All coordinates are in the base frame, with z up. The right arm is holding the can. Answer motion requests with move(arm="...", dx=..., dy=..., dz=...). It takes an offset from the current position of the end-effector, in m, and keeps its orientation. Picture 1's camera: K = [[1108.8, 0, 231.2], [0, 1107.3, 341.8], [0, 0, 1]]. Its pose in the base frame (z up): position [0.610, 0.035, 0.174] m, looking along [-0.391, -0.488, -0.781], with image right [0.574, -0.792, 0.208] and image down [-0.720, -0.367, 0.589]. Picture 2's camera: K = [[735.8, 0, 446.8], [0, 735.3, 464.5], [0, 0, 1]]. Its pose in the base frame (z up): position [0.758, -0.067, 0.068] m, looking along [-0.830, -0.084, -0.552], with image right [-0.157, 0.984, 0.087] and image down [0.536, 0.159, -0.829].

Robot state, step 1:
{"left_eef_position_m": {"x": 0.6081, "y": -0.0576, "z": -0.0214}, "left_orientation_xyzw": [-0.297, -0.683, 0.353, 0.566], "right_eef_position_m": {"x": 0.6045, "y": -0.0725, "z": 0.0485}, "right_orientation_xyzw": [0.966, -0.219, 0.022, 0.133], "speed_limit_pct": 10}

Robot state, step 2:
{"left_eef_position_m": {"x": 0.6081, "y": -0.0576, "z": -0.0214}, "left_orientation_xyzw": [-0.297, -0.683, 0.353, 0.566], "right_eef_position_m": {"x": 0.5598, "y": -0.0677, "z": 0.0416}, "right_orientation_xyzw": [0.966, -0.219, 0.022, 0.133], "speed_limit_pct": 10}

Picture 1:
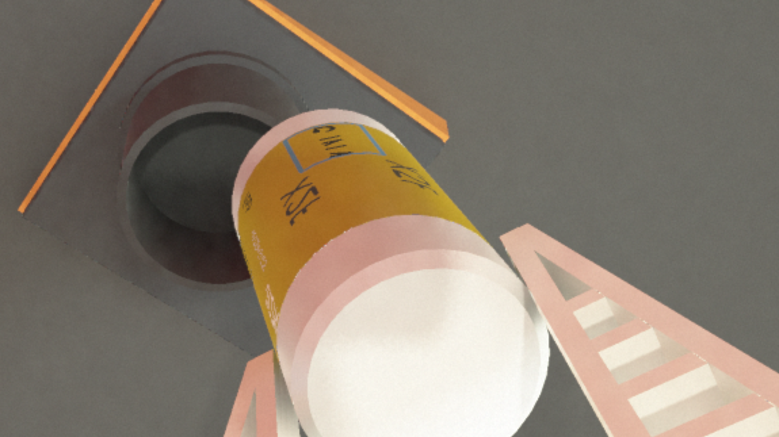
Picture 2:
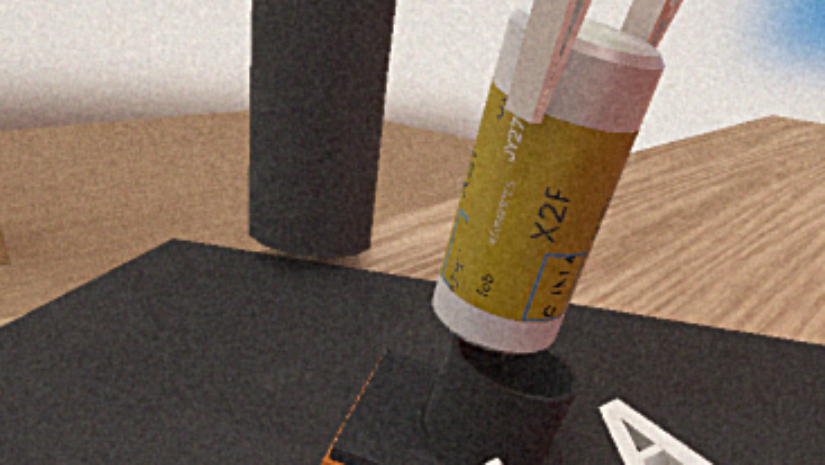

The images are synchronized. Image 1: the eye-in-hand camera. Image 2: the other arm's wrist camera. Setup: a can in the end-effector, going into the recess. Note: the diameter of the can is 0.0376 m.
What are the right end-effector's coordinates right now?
{"x": 0.5598, "y": -0.0677, "z": 0.0416}

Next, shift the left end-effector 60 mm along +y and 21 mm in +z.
move(arm="left", dx=0.0000, dy=0.0600, dz=0.0210)
